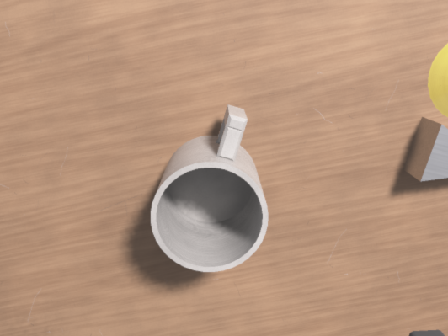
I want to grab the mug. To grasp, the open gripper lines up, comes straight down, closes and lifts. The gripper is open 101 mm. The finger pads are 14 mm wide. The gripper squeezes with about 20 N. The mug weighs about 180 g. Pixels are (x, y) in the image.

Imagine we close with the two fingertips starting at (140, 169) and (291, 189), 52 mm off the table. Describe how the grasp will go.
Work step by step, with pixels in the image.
Way in: clear.
The fingers overlap it by 26 mm from their tips.
Width at the pads: 69 mm
Once gripped, the pads press on it about 5° from head-on.
Weight: about 180 g
Center of mass: (213, 187), 12 mm horizontally from the middle of where it's gripped
The pads can hold that.
Answer: It's held firmly, and lifts cleanly.
